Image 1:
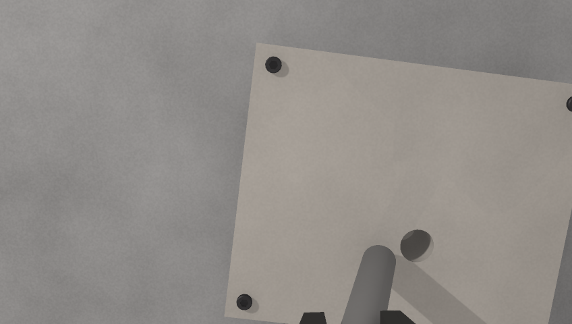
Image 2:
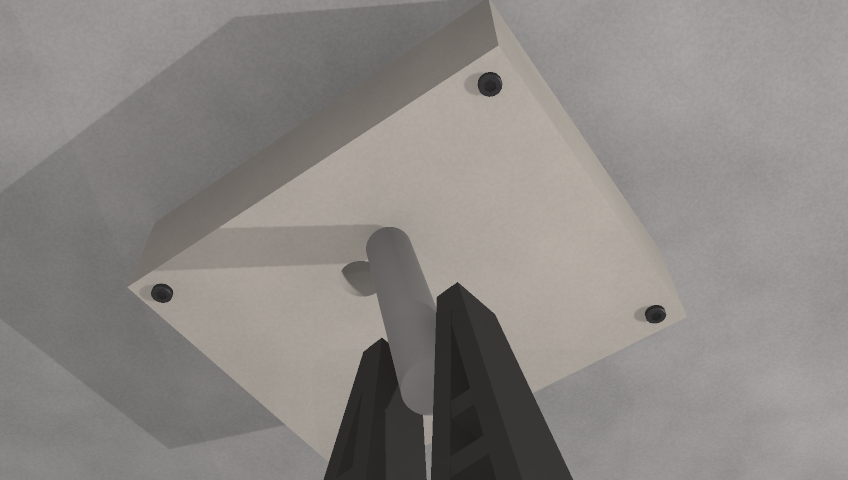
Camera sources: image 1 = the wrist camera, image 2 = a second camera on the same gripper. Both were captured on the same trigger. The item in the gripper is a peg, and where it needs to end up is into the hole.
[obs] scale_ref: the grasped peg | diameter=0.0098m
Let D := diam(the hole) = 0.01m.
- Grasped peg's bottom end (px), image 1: x=379, y=260
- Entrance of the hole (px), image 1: x=417, y=246
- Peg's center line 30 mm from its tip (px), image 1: x=366, y=309
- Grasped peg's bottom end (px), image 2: x=388, y=248
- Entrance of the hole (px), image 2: x=361, y=279
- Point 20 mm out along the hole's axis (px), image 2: x=357, y=338
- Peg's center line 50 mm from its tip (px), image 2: x=423, y=359
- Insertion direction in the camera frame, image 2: [-0.01, -0.57, 0.82]
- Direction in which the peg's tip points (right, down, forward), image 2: [-0.15, -0.35, 0.93]
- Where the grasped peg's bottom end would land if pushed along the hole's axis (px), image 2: x=389, y=240
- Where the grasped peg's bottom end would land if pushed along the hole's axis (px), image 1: x=377, y=257
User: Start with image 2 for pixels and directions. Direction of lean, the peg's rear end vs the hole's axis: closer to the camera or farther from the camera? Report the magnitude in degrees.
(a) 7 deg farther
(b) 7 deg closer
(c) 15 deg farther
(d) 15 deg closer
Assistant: d
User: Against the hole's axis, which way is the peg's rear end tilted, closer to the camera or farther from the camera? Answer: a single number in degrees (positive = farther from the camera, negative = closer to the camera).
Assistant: -15
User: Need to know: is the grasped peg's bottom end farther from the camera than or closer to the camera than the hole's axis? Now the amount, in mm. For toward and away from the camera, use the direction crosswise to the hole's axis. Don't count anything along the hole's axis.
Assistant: Closer, 11 mm
